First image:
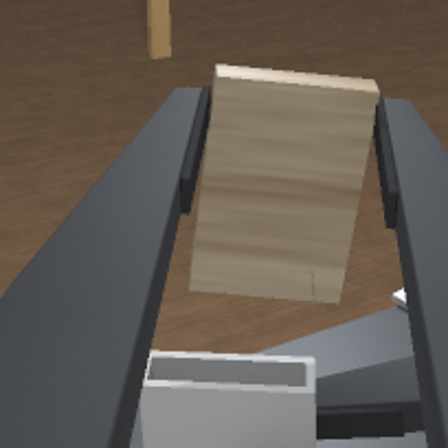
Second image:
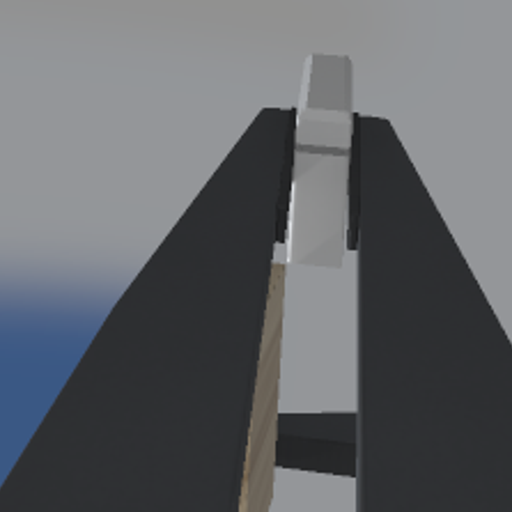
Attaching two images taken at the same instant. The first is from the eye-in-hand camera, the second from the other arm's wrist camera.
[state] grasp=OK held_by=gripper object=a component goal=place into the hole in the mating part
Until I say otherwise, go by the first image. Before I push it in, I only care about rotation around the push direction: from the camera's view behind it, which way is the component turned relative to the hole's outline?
Counterclockwise
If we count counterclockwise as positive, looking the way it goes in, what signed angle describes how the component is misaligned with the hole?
6°
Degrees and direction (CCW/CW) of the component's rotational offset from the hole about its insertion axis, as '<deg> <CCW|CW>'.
6 CCW
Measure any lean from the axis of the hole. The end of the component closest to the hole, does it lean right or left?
It leans left.
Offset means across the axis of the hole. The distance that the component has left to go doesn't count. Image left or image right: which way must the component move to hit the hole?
Image left
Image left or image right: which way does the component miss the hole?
Image right
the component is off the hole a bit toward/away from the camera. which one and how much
away, 9 mm
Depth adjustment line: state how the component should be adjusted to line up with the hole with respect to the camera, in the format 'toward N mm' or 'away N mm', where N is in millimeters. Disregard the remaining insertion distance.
toward 9 mm
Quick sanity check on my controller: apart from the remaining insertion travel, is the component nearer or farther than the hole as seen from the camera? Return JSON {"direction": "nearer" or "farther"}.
{"direction": "farther"}
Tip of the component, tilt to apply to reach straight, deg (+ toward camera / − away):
2°
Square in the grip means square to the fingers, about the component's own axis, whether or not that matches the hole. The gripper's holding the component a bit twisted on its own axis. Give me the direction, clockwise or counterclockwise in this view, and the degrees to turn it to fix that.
Clockwise, 6°
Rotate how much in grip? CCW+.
-6°
